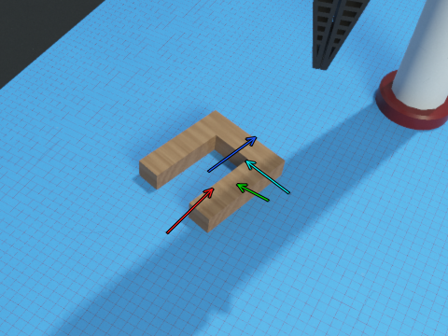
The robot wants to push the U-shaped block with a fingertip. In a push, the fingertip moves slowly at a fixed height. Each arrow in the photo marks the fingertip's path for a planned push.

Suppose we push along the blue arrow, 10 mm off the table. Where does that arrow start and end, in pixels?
From (208, 171) to (255, 137)

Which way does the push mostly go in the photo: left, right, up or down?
right

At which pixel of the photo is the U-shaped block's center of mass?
(216, 164)

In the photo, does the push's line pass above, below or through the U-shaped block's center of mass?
Through it

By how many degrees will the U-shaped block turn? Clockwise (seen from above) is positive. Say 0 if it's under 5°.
0
